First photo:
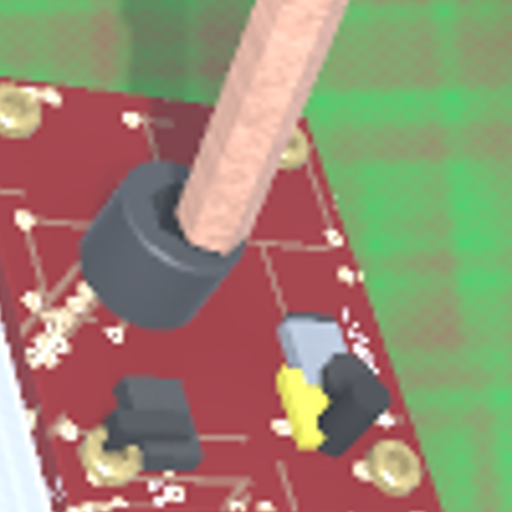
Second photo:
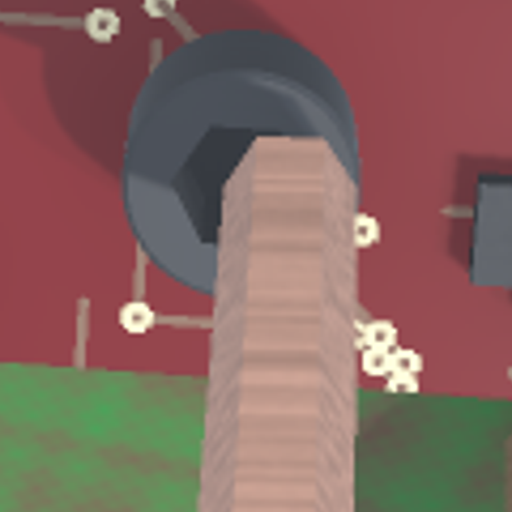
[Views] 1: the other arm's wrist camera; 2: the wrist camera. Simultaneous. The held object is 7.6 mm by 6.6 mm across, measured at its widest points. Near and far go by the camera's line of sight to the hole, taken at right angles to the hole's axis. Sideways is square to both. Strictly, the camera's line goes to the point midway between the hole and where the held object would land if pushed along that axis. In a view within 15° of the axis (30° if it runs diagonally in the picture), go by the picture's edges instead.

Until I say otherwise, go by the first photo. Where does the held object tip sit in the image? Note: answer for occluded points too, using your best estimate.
(211, 226)

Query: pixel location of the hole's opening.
(185, 214)

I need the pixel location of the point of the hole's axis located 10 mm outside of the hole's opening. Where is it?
(233, 152)

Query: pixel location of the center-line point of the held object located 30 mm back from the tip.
(294, 19)

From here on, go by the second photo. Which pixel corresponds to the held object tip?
(290, 183)

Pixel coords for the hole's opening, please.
(241, 187)

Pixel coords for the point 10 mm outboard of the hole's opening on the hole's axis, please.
(240, 239)

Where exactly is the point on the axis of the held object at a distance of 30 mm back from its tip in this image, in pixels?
(277, 495)

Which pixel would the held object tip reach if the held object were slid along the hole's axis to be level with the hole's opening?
(290, 173)

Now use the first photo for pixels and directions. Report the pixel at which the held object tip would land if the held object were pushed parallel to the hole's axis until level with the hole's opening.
(202, 238)

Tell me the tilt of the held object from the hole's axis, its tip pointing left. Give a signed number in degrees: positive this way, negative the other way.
-10.6

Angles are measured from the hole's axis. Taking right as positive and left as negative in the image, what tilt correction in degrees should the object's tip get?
-10.6°

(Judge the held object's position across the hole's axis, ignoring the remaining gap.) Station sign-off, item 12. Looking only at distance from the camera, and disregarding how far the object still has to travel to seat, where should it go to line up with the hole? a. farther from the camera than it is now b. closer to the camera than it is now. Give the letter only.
a

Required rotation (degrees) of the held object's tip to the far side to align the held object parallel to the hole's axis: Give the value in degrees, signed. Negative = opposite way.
-9.6

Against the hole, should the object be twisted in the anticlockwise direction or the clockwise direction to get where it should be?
clockwise

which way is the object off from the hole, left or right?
right

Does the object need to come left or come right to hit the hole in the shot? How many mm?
Left, 3 mm

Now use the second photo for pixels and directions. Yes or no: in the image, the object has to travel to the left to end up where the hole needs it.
Yes

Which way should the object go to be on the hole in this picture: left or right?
left
